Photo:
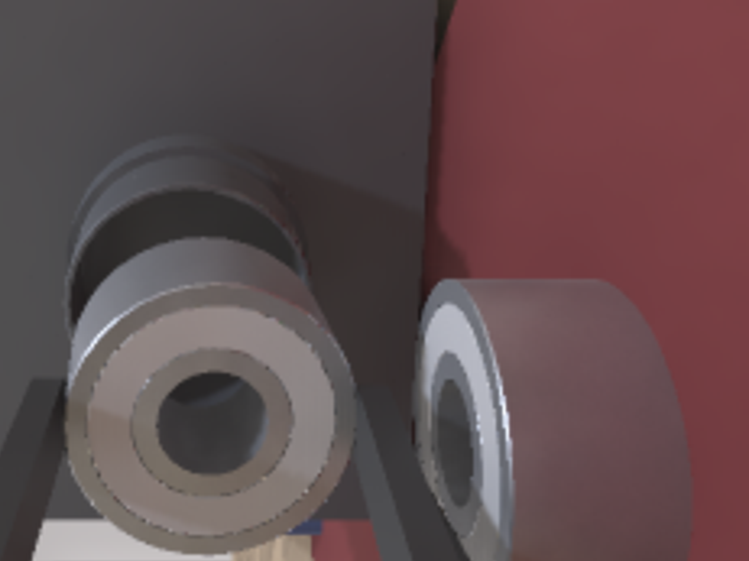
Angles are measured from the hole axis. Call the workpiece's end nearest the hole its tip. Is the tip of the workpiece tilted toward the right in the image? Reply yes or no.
no

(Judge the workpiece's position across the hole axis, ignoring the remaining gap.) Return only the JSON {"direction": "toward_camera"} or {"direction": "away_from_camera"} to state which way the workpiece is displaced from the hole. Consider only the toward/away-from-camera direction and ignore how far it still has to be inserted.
{"direction": "away_from_camera"}

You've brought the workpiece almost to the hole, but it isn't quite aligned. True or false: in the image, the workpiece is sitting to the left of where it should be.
False

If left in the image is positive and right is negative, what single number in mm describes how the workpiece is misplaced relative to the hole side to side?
-1.6 mm

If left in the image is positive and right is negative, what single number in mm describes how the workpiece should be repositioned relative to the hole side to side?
+1.6 mm
